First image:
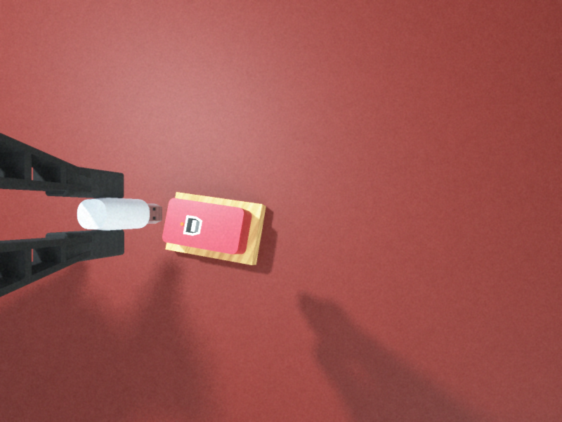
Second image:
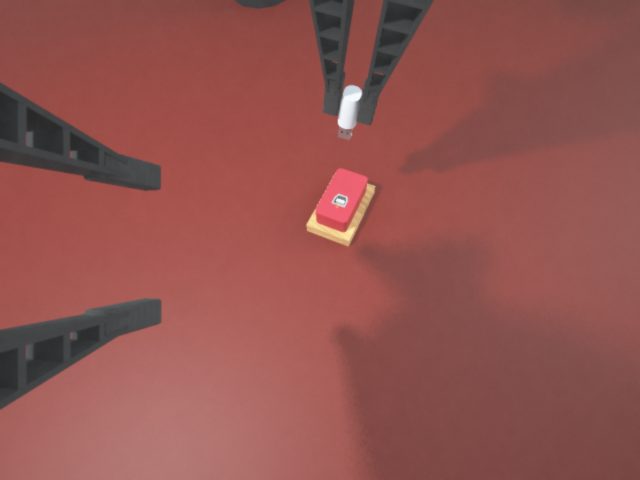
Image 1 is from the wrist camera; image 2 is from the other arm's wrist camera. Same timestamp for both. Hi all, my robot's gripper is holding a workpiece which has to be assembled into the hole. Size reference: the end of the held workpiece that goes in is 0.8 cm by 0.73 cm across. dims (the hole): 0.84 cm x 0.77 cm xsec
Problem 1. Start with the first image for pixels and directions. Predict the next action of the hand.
Swing the workpiece's back end 7° toward the top of the picture, pivoting on its tip. Roll it 8° clockwise, as seen from its back end. Shift the workpiece 2 mm toward the bottom of the picture and 11 mm further from the camera. Then push it straight in.
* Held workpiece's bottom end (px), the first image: (154, 213)
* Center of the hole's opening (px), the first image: (192, 225)
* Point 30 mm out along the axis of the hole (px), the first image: (164, 220)
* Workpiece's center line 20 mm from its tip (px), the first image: (121, 213)
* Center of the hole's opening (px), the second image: (340, 200)
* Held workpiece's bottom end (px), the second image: (345, 134)
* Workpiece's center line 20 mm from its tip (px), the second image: (349, 111)
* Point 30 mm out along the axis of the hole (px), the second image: (341, 174)
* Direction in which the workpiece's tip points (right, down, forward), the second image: [-0.06, 0.41, 0.91]
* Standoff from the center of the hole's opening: 57 mm
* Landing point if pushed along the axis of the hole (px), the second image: (343, 188)
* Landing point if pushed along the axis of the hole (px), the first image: (211, 224)
